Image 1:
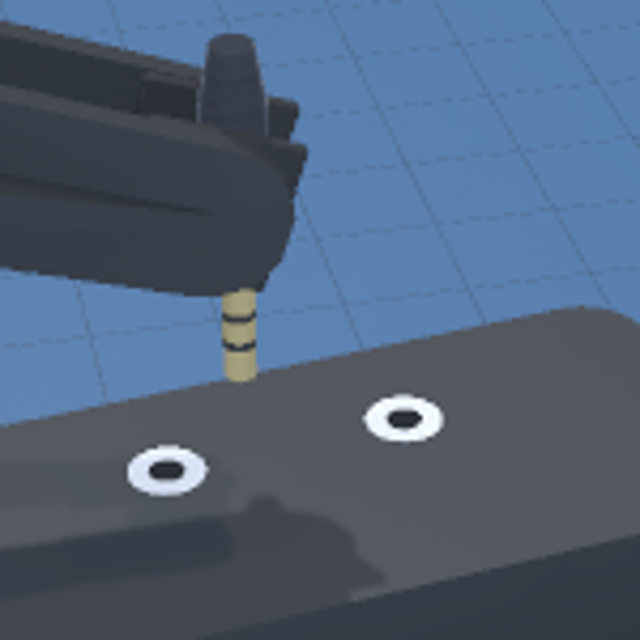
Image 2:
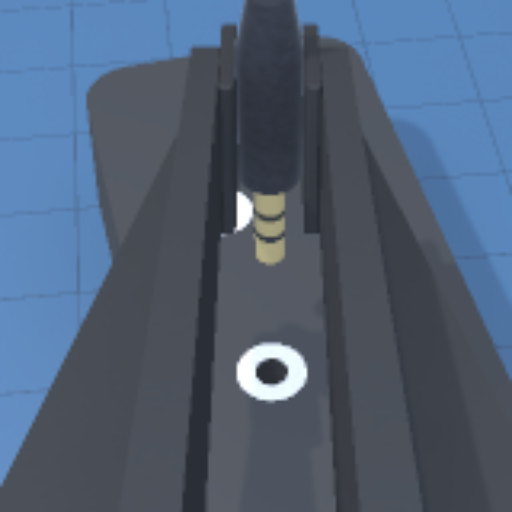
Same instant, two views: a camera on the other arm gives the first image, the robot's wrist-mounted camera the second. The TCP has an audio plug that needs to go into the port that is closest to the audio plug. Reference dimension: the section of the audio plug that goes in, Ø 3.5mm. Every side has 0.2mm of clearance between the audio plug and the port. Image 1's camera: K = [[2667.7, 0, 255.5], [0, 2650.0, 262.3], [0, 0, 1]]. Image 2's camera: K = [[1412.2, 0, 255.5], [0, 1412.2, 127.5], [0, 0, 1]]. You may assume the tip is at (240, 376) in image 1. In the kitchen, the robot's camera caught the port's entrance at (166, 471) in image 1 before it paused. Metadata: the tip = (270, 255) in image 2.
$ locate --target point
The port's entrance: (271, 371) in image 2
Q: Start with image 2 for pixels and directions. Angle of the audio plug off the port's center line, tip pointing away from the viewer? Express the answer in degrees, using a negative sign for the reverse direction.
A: 0
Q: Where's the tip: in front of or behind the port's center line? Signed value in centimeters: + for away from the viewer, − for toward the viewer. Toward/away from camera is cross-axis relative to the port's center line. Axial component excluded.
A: 0.8
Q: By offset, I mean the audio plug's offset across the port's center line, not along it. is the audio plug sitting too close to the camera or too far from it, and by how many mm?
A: too far from the camera, 8 mm
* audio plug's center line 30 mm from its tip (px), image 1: (233, 128)
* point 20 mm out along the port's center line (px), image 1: (159, 316)
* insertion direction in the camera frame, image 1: [0.02, 0.84, 0.54]
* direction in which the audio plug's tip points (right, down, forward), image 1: [0.02, 0.84, 0.54]
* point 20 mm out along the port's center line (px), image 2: (271, 261)
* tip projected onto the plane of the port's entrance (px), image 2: (270, 318)
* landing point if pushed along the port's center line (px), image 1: (243, 465)
